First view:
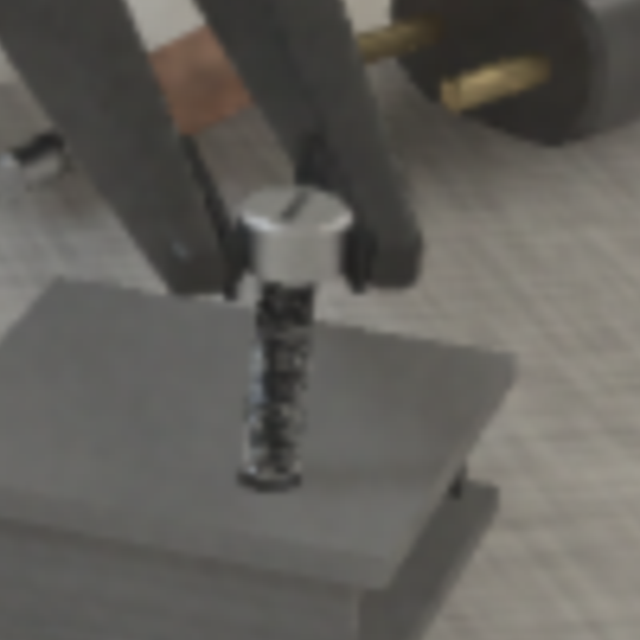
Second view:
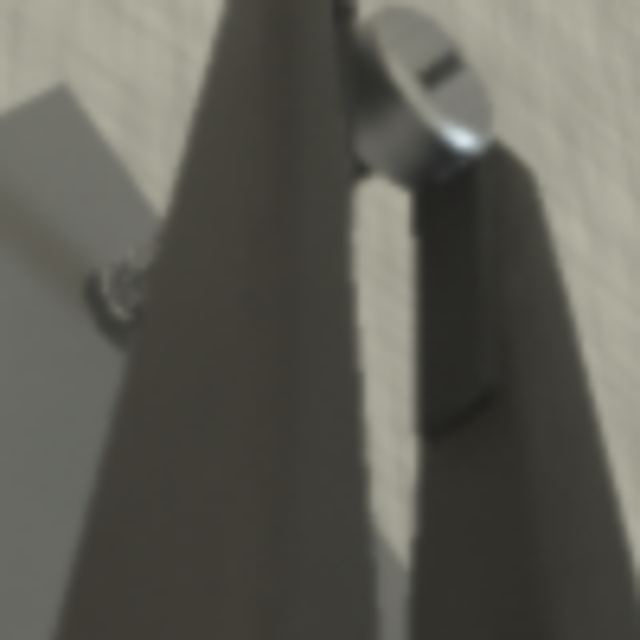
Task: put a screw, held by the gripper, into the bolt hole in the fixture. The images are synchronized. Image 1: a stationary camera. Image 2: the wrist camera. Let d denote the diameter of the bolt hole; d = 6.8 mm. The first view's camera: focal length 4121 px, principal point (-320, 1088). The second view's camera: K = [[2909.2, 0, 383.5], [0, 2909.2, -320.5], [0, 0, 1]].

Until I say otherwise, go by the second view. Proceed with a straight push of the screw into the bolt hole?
Yes. It's lined up and straight, so guide it straight in.
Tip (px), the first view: (270, 467)
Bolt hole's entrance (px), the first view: (268, 478)
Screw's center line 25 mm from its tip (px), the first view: (291, 242)
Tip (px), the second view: (131, 304)
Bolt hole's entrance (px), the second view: (119, 314)
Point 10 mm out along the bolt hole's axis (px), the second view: (223, 236)
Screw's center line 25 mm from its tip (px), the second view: (398, 102)
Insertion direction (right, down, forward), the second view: [-0.73, 0.60, 0.32]
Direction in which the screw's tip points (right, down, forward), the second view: [-0.73, 0.60, 0.32]
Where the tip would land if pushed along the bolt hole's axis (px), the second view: (118, 313)
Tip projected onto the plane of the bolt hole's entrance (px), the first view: (269, 478)
